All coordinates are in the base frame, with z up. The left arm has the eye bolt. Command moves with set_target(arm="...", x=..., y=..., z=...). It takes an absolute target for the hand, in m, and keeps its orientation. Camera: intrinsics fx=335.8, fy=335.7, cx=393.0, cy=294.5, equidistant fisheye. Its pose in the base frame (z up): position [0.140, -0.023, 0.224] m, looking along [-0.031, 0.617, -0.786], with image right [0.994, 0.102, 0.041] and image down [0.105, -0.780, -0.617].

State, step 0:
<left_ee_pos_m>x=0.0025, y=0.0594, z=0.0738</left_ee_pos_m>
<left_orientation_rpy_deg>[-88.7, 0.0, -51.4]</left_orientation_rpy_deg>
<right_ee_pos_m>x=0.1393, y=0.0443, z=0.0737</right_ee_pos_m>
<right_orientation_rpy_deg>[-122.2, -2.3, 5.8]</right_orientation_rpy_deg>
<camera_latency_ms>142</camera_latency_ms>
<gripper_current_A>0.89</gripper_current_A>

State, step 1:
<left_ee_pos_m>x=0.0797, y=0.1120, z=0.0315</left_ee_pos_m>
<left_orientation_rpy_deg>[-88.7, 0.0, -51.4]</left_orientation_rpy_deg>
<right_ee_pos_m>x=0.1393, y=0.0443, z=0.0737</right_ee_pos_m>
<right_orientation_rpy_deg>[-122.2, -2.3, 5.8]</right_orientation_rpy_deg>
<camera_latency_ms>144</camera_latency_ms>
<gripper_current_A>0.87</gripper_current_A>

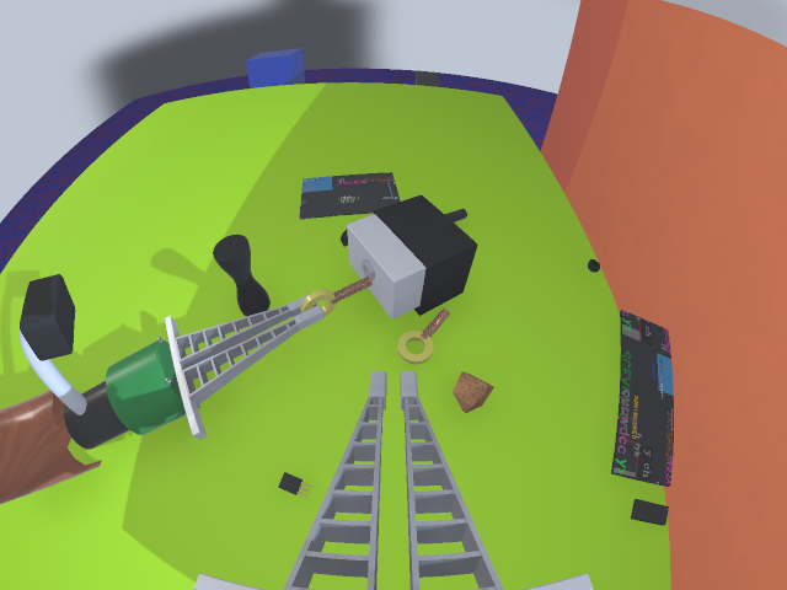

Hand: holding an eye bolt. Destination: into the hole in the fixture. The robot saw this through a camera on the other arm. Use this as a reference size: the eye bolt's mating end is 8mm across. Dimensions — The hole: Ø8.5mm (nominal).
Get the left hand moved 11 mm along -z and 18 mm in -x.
set_target(arm="left", x=0.0617, y=0.1120, z=0.0205)
